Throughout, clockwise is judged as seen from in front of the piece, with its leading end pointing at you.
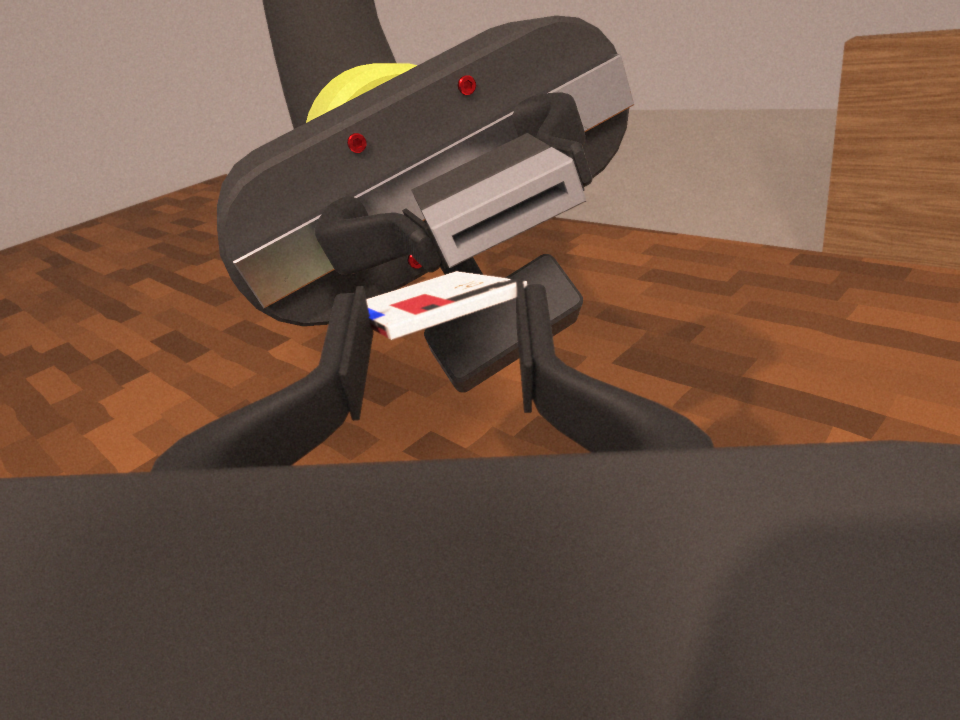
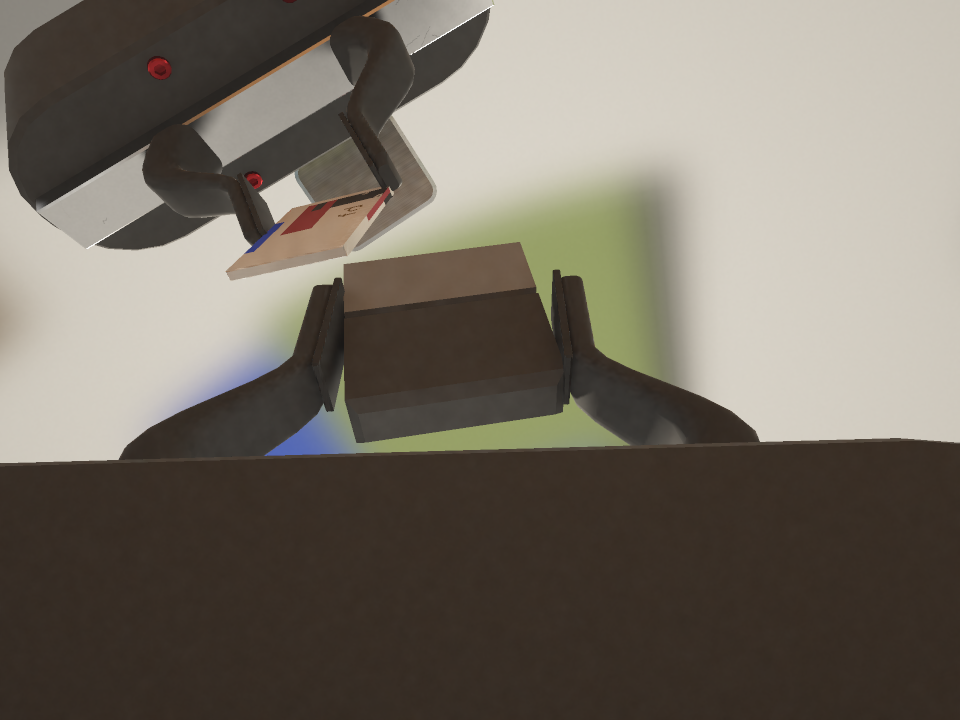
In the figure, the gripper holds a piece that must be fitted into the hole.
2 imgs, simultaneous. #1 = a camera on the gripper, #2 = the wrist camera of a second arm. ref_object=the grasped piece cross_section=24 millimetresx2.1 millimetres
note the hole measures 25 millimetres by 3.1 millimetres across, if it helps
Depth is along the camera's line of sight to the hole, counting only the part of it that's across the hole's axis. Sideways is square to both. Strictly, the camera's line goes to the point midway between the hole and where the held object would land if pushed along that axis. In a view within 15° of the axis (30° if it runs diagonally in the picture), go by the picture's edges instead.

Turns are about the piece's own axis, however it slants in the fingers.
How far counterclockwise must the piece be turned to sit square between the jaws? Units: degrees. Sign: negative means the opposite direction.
+12
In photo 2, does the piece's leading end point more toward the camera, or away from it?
toward
